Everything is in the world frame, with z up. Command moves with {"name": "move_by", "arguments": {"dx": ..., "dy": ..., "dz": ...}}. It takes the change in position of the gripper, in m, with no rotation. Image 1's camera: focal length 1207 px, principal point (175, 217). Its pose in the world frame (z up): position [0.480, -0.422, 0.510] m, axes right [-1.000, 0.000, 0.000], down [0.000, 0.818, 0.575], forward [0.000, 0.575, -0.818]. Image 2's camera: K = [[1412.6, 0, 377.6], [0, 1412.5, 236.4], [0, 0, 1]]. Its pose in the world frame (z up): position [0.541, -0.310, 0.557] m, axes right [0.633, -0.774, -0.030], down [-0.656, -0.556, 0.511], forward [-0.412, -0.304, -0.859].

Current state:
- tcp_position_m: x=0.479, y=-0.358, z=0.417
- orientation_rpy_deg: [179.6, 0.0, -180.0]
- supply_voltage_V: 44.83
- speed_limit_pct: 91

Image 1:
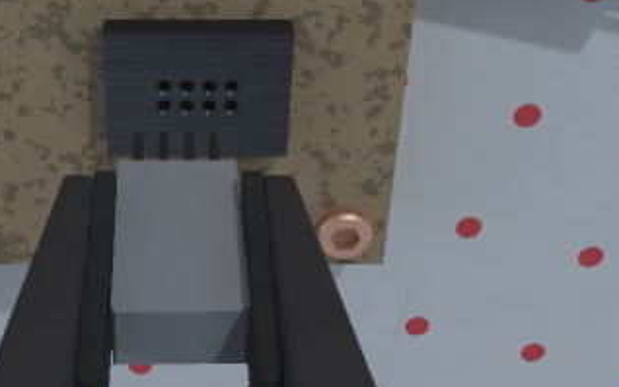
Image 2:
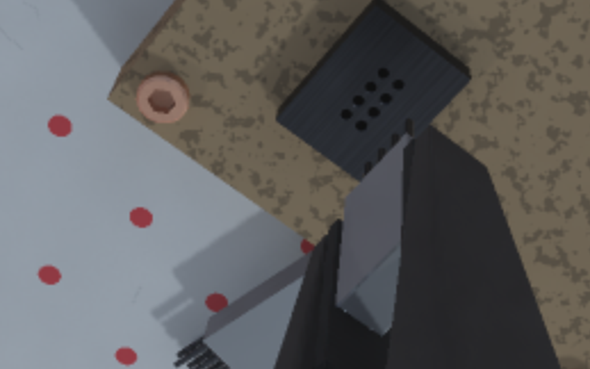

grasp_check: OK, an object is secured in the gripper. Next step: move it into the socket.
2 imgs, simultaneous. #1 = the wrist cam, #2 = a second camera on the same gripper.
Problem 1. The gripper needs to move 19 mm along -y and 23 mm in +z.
{"name": "move_by", "arguments": {"dx": 0.000, "dy": -0.019, "dz": 0.023}}
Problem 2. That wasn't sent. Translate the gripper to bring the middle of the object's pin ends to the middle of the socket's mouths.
{"name": "move_by", "arguments": {"dx": -0.002, "dy": 0.002, "dz": -0.015}}
